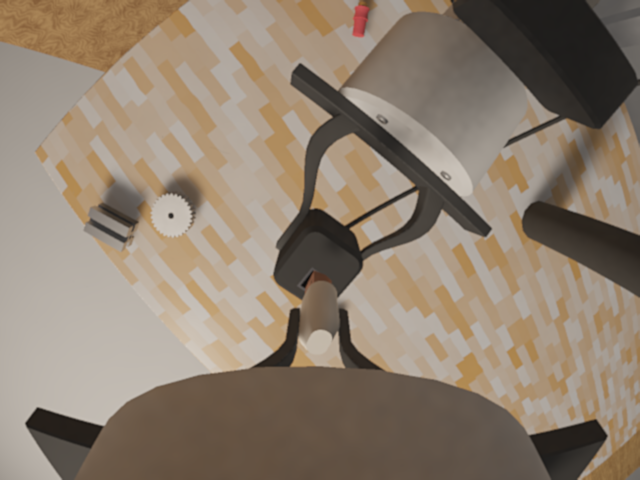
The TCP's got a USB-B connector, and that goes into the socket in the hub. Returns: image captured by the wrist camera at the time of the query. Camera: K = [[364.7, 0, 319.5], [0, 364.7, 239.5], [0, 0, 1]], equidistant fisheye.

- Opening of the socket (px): (314, 283)
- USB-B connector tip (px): (319, 282)
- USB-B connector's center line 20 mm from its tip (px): (319, 311)
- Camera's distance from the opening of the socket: 14.5 cm
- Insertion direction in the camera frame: [0.00, -0.34, 0.94]
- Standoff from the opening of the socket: 11.1 mm
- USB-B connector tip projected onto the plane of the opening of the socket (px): (319, 270)
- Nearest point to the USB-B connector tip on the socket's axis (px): (313, 296)
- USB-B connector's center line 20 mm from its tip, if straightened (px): (319, 311)
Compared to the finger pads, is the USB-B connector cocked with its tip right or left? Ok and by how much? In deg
1 deg left
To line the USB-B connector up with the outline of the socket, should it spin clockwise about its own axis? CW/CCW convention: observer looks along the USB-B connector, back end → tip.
Yes
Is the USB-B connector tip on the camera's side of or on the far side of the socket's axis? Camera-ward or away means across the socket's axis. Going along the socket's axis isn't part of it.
Camera's side
